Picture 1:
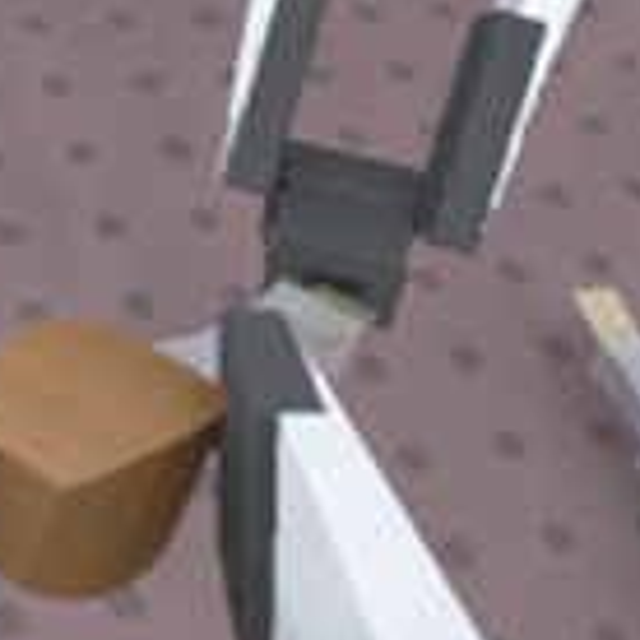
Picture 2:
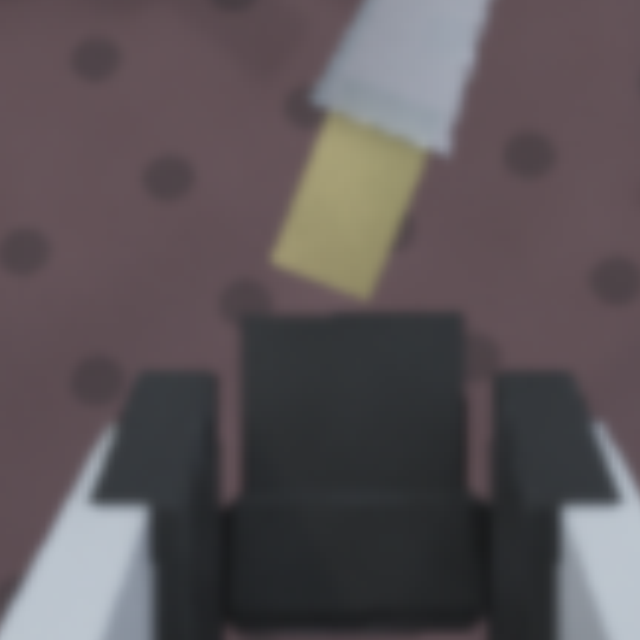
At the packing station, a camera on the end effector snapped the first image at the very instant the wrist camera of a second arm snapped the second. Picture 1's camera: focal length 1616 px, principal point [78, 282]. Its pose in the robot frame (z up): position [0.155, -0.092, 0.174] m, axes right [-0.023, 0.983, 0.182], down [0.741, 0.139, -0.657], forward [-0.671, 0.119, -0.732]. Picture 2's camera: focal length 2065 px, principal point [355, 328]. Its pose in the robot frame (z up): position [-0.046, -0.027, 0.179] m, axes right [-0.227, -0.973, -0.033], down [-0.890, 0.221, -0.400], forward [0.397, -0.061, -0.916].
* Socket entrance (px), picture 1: [332, 284]
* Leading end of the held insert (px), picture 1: [348, 306]
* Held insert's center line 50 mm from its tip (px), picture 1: [167, 406]
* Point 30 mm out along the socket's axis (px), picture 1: [314, 436]
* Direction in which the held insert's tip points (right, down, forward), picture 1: [0.49, -0.18, 0.85]
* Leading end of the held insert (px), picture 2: [320, 281]
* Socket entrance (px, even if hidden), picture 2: [350, 325]
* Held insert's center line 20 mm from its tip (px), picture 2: [414, 45]
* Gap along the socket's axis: 3.7 mm
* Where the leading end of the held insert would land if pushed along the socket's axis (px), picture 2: [321, 326]
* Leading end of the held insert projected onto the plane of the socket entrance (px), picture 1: [349, 289]
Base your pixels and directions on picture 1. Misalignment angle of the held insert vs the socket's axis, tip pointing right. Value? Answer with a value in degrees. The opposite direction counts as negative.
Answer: 19
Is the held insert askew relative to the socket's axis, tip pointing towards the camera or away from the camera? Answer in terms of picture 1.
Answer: Away
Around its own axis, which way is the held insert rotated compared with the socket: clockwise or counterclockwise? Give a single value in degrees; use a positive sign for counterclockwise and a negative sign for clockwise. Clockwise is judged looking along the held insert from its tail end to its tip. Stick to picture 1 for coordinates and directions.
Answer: -6
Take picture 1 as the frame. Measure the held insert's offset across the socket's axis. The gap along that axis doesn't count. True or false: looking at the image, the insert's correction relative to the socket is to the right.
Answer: False
